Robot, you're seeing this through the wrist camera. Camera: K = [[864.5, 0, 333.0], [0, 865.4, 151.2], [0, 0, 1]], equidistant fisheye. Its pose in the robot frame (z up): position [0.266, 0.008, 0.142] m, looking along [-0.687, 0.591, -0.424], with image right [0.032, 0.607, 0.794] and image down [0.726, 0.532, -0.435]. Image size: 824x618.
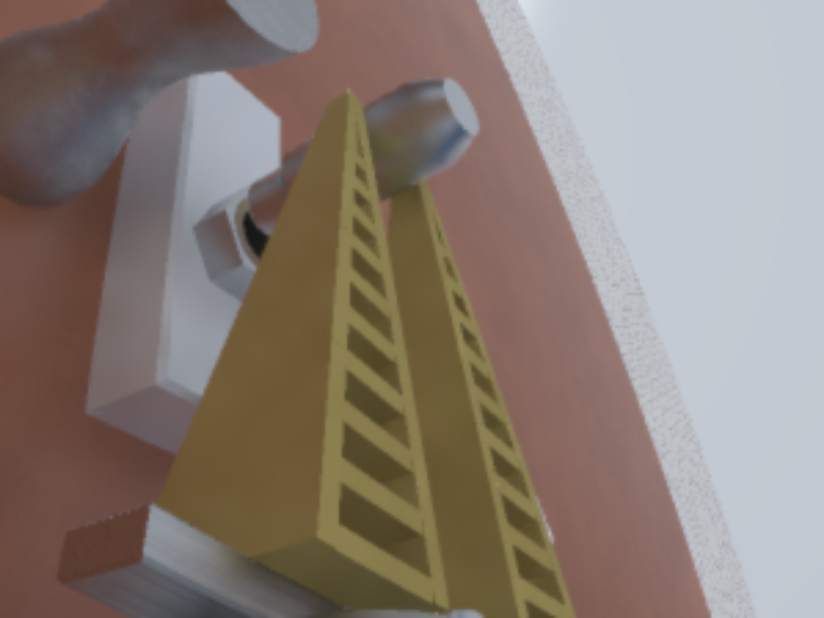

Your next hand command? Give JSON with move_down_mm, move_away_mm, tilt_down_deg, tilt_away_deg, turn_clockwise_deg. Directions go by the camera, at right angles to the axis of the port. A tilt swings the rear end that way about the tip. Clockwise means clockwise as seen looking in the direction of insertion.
{"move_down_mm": 4.8, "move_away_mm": 9.4, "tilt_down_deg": 0, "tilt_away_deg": 3, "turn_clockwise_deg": 0}

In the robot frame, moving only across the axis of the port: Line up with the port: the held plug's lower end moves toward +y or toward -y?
+y

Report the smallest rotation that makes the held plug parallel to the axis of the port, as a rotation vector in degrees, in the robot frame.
[-2, -2, 0]

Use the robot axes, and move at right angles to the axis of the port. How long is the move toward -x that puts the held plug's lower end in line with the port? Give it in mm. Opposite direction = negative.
3.5

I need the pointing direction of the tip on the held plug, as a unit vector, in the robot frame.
[-0.03, 0.04, -1.00]
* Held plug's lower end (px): (263, 213)
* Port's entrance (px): (264, 237)
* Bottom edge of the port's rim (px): (279, 265)
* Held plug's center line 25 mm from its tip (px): (352, 165)
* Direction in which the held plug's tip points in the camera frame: [-0.77, 0.43, 0.47]
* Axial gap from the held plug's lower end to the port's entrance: 8.5 mm
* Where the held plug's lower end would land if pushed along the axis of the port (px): (235, 228)
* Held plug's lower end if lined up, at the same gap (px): (292, 222)
